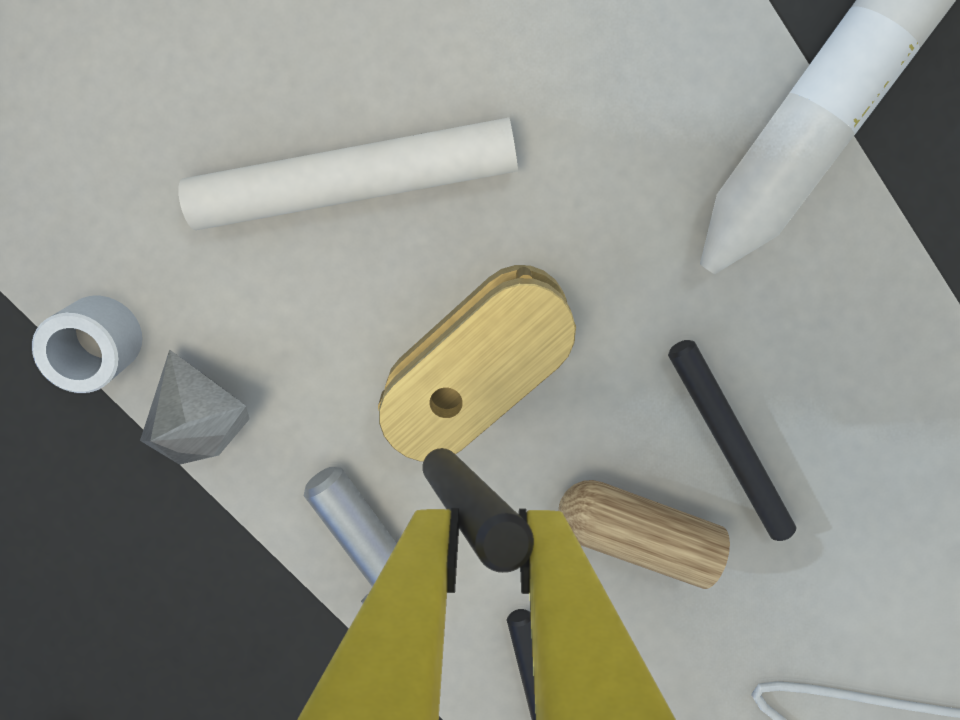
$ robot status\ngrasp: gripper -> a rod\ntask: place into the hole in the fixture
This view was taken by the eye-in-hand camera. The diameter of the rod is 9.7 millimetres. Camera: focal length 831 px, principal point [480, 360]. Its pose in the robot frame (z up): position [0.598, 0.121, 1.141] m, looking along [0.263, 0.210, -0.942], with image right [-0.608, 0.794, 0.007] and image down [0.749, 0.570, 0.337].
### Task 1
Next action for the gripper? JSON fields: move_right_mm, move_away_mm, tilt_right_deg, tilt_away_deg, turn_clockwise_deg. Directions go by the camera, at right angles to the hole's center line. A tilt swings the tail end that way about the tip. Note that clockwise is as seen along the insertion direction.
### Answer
{"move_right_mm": 0.1, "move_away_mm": 0.6, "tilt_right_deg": -8, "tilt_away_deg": 19, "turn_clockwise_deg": 0}
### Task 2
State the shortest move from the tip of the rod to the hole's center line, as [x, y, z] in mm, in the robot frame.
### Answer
[0.5, 0.4, 0.0]
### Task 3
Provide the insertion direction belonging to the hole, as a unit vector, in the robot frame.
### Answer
[0.00, 0.00, -1.00]
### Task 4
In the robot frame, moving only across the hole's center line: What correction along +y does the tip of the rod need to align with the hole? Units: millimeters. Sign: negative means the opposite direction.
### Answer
0.4
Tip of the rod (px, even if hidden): [440, 466]
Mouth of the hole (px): [446, 402]
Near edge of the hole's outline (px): [447, 387]
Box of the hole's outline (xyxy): [429, 387, 462, 418]
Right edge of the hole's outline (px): [462, 404]
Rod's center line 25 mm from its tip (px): [454, 483]
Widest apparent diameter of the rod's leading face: 29 px
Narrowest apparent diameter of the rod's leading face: 28 px
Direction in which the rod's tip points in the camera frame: [-0.17, -0.03, 0.98]
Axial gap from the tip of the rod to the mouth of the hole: 43.8 mm
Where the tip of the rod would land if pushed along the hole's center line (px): [446, 401]
